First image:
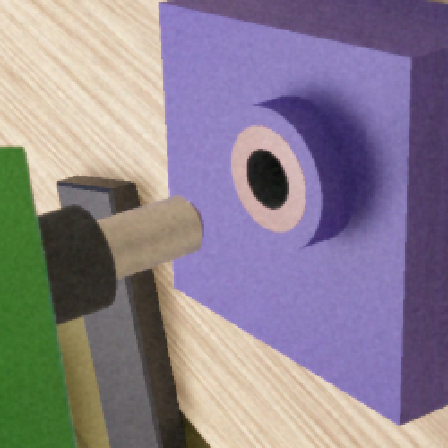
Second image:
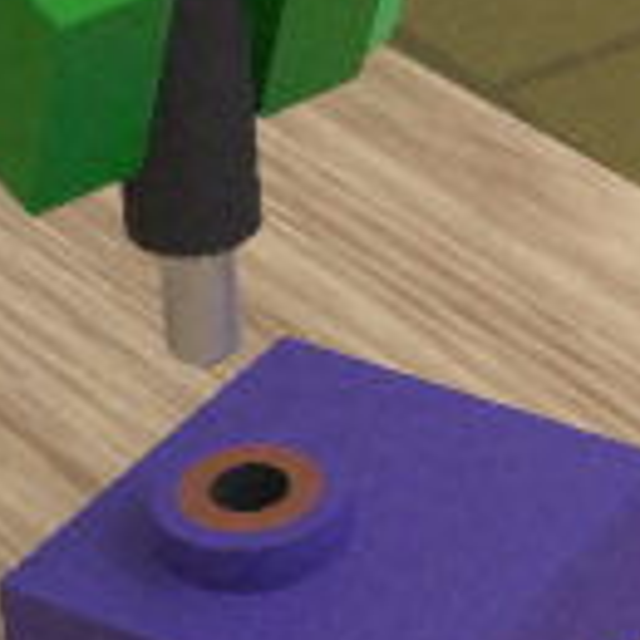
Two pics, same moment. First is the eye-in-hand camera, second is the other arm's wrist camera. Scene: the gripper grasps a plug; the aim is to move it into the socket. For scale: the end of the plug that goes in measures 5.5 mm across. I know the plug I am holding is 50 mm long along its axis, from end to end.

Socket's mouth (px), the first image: (267, 179)
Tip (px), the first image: (191, 221)
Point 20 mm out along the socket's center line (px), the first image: (90, 234)
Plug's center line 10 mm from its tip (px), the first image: (97, 253)
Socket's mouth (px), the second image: (249, 488)
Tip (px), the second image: (205, 351)
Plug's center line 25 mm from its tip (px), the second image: (178, 46)
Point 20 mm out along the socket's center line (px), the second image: (224, 260)
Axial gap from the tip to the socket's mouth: 11.1 mm
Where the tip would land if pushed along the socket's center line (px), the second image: (219, 474)
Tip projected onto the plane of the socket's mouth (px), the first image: (288, 190)

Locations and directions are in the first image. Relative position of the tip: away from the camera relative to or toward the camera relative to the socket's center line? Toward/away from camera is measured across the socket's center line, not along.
Toward

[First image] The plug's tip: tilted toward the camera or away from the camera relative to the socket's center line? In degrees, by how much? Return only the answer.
Toward, 1°

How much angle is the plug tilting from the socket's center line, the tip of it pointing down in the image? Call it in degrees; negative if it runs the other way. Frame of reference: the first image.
-1

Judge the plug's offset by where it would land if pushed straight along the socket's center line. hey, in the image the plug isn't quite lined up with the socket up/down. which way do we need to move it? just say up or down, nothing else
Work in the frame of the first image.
up

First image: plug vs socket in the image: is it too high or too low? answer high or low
low

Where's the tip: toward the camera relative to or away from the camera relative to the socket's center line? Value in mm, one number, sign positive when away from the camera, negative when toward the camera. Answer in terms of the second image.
2.1

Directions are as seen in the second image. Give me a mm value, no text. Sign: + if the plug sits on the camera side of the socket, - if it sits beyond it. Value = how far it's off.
-2.1

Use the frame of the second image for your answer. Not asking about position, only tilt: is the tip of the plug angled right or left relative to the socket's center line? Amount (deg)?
Left, 1°
